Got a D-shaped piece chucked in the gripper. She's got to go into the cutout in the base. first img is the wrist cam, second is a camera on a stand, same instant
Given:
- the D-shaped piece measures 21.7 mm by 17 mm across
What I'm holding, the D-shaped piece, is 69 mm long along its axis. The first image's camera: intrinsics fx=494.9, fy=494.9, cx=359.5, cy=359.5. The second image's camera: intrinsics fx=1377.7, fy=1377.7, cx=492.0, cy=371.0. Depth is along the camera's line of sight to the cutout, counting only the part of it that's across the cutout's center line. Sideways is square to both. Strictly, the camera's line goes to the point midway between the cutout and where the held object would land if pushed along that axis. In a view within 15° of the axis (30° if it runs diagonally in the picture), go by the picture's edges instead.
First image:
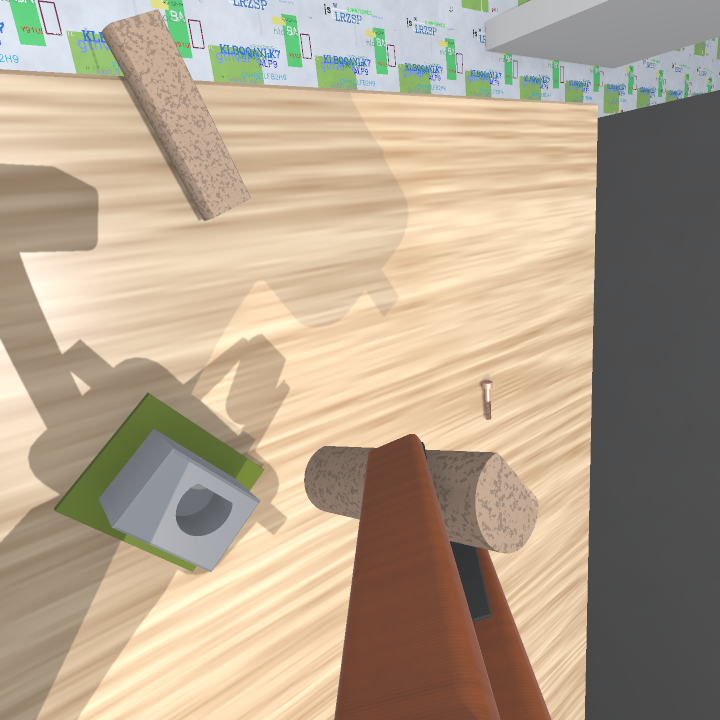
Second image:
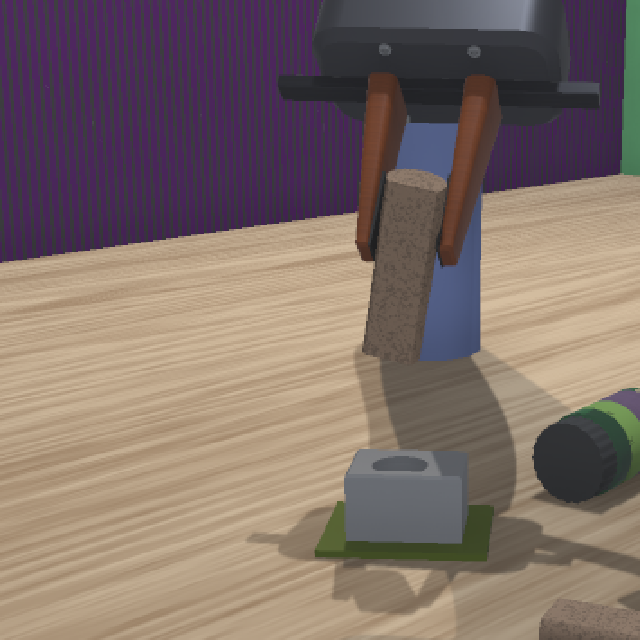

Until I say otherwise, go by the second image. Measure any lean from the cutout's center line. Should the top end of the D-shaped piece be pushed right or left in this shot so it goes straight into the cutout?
Left.
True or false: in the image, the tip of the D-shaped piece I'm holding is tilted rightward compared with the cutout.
False
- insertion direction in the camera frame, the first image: [-0.60, -0.16, 0.79]
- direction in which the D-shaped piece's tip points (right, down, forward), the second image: [-0.16, 0.87, 0.47]
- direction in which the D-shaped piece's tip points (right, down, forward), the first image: [-0.59, 0.12, 0.80]
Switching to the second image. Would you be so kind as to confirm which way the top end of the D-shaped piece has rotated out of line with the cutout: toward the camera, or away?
Toward
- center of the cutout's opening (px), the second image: [400, 465]
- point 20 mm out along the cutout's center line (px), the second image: [399, 418]
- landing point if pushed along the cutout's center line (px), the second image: [393, 496]
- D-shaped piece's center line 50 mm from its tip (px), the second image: [409, 230]
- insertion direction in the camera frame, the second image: [-0.01, 0.97, 0.26]
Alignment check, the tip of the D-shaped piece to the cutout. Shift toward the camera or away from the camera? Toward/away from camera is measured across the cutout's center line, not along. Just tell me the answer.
away
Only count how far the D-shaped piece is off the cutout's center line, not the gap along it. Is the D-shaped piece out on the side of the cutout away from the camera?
No
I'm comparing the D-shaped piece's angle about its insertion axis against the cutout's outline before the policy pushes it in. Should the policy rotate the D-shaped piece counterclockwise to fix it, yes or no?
Yes.
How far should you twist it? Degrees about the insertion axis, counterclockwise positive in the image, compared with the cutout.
+7
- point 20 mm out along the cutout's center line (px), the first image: [224, 529]
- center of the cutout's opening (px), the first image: [205, 508]
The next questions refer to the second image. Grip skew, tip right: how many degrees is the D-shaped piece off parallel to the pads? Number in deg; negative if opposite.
-11
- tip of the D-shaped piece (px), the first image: [332, 477]
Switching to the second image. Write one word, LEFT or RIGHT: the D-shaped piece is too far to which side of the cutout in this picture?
LEFT
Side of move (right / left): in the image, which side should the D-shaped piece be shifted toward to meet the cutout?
Right
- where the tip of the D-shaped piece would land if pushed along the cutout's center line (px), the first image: [257, 430]
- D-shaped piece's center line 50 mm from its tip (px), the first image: [444, 492]
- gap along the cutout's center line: 57 mm
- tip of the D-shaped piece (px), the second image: [391, 352]
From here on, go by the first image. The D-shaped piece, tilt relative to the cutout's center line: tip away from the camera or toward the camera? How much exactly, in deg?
away, 11 deg
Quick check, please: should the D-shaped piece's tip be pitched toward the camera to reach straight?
Yes
